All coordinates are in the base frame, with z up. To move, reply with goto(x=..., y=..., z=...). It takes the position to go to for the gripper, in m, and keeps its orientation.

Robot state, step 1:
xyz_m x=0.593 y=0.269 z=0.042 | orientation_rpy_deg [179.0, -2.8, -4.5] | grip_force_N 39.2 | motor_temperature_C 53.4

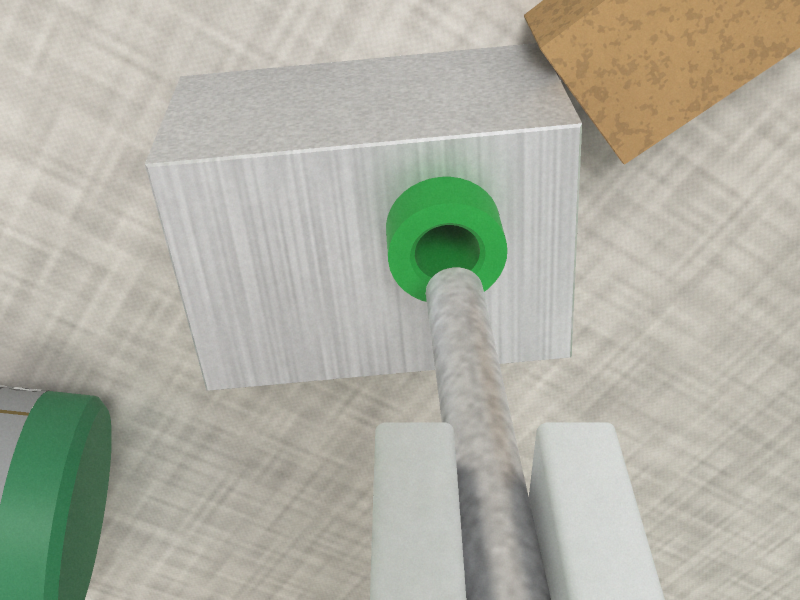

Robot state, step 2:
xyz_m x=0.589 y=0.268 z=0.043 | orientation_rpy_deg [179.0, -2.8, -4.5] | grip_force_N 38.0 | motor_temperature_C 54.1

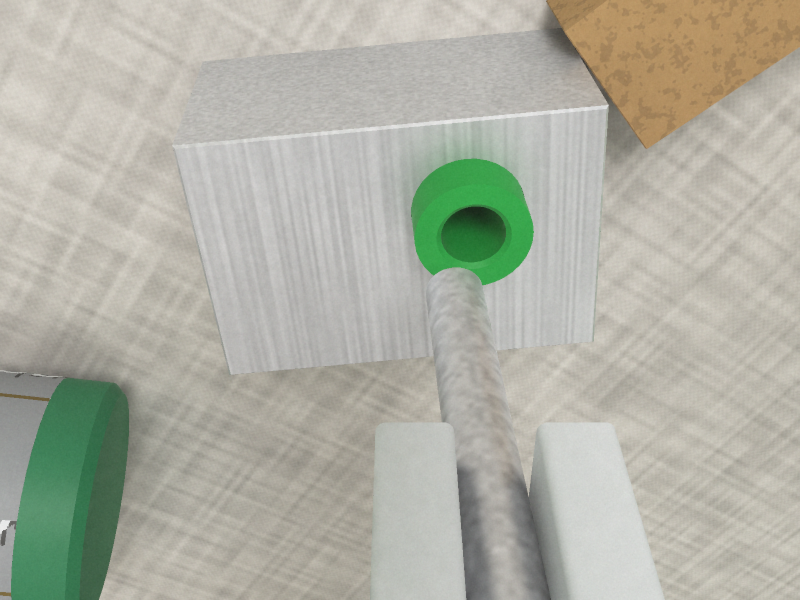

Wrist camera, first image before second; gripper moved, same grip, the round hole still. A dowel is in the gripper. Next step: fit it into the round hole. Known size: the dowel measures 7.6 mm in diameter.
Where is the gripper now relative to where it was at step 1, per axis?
x=-0.004 y=-0.001 z=0.001
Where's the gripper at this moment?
x=0.589 y=0.268 z=0.043
